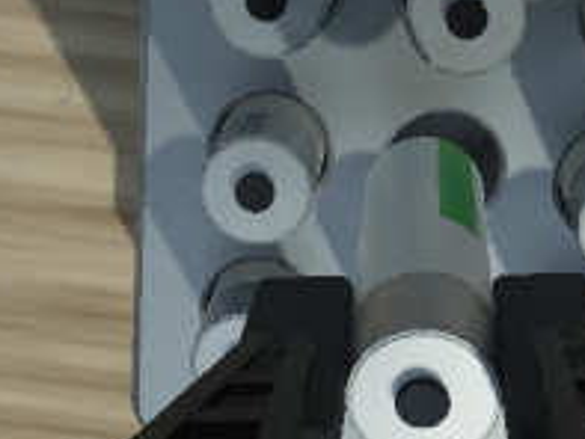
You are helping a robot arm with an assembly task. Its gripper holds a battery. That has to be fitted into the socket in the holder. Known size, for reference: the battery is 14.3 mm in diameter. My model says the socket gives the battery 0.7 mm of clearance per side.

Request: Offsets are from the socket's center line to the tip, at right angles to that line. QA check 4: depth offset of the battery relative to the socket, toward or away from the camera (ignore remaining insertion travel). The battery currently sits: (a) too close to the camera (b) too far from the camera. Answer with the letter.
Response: a
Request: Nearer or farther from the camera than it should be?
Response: nearer
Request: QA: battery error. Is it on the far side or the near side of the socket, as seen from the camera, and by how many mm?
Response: Near side, 2.8 mm
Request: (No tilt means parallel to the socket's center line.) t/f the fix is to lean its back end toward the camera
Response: true
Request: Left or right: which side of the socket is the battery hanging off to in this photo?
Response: left
